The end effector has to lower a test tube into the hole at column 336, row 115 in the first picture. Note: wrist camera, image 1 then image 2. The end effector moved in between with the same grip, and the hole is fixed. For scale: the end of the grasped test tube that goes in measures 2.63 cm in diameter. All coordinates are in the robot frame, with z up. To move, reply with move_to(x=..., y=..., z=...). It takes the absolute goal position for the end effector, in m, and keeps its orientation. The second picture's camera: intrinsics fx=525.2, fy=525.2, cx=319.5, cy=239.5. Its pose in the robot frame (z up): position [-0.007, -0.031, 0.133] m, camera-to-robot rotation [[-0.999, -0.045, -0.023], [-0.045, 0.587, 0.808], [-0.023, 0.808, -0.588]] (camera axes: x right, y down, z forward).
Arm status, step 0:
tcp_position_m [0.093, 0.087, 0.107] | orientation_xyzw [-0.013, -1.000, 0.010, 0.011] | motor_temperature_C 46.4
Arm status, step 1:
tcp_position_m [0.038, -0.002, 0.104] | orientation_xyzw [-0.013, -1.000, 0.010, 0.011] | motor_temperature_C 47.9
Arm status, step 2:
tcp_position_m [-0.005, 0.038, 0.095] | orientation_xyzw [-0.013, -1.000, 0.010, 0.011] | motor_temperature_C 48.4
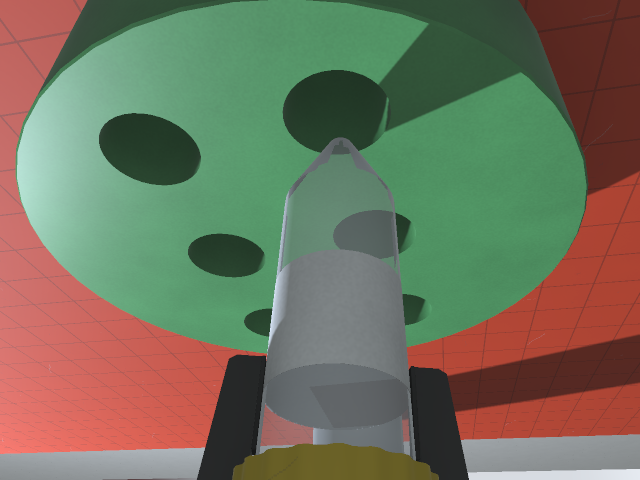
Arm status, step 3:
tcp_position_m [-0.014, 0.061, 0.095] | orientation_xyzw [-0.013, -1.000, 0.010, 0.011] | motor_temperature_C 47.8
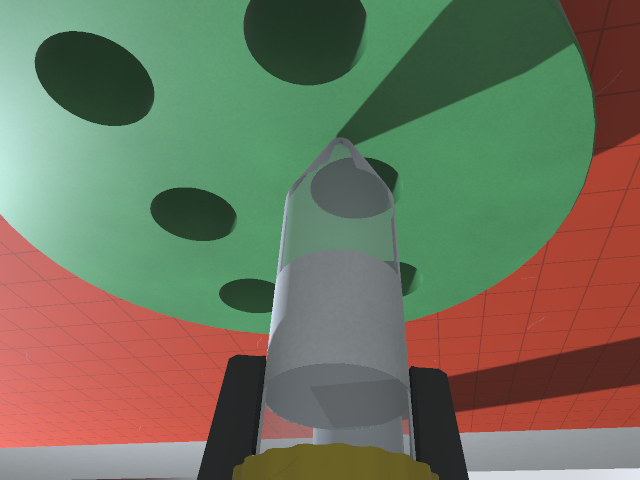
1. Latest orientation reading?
[-0.013, -1.000, 0.010, 0.011]

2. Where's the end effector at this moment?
[-0.014, 0.061, 0.095]

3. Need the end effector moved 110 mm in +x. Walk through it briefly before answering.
Now at [-0.014, 0.061, 0.095]
Move by [0.110, 0.000, 0.000]
x: -0.014 + 0.110 = 0.096
y: 0.061 + 0.000 = 0.061
z: 0.095 + 0.000 = 0.095
So: move_to(x=0.096, y=0.061, z=0.095)
